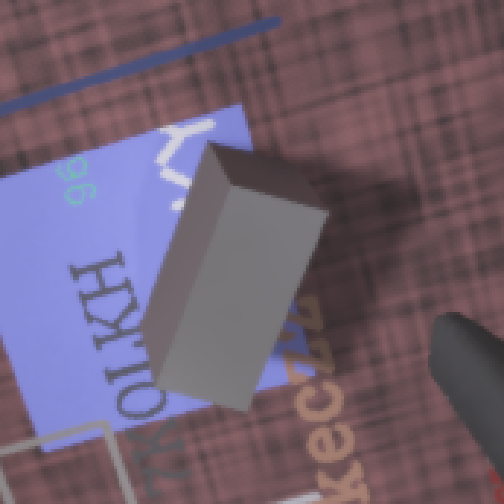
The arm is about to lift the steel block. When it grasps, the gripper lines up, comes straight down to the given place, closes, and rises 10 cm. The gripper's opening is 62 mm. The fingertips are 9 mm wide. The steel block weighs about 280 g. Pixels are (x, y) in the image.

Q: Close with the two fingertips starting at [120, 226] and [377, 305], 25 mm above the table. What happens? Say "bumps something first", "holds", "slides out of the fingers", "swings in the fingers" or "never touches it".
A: holds
